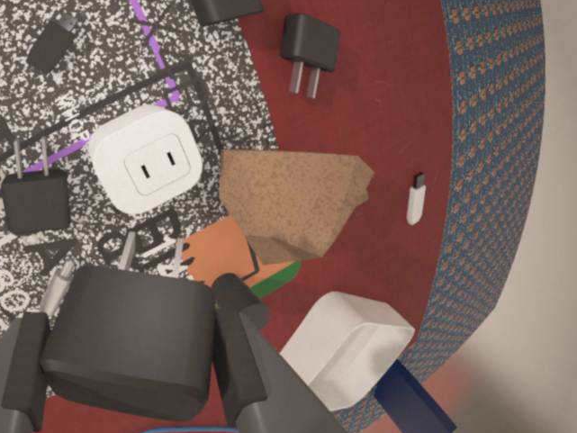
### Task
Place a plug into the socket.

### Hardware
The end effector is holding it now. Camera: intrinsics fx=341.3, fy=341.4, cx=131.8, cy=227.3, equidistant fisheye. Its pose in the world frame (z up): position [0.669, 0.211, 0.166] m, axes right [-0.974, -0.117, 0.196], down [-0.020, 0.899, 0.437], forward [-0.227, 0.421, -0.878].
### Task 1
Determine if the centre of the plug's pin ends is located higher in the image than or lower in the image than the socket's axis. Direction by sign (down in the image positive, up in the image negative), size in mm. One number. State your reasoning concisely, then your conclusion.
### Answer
Tip at [155, 242], socket at [158, 165]
Gap along the axis ≈ 62.8 mm
Pushed straight in, it lands at [118, 173]
Its miss has a component of 6.0 px down in the image
Scale that way ≈ 2.2 px/mm
Offset = 6.0 / 2.2 = 2.7 mm
So: 2.7

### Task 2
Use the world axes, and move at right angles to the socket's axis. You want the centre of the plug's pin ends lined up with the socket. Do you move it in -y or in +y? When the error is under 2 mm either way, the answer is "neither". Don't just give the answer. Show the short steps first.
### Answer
Move right ≈ 17.8 mm, along [-0.99, -0.12, 0.00]
Move down in the image ≈ -2.7 mm, along [-0.12, 0.99, 0.00]
y: 17.8 × -0.12 + -2.7 × 0.99 = -4.8 mm
So: -y

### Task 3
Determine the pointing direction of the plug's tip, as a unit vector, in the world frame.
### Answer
[-0.34, -0.30, -0.89]

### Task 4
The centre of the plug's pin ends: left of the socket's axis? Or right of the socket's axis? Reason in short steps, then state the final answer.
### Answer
Tip at [155, 242], socket at [158, 165]
Gap along the axis ≈ 62.8 mm
Pushed straight in, it lands at [118, 173]
Its miss has a component of 40.1 px left
Scale that way ≈ 2.26 px/mm
Offset = 40.1 / 2.26 = 17.7 mm
So: Left

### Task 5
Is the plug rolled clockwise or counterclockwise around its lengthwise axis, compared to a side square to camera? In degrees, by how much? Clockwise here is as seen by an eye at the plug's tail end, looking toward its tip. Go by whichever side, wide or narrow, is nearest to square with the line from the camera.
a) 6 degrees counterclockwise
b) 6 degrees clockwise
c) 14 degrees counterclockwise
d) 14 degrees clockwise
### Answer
a

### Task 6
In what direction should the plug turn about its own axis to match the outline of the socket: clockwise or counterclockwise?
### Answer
Counterclockwise

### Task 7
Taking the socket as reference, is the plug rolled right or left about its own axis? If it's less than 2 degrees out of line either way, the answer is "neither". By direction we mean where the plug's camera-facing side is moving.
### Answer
Right

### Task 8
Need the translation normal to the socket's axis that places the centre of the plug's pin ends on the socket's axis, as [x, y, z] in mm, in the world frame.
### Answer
[-17.3, -4.8, 0.0]

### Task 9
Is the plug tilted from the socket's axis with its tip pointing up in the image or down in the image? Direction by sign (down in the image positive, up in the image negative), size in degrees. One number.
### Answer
-15
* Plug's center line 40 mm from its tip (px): [124, 383]
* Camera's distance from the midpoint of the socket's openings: 15.1 cm
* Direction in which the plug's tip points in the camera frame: [0.20, -0.65, 0.73]
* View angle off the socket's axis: 22 degrees
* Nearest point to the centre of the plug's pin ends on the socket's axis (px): [218, 227]
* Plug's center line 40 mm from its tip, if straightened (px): [213, 351]
